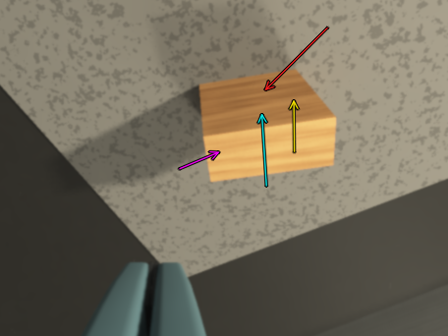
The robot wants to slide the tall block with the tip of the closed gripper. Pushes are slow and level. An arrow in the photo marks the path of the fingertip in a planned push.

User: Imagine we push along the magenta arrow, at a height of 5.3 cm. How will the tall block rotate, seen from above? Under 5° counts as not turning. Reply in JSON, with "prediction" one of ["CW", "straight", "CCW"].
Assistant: {"prediction": "straight"}
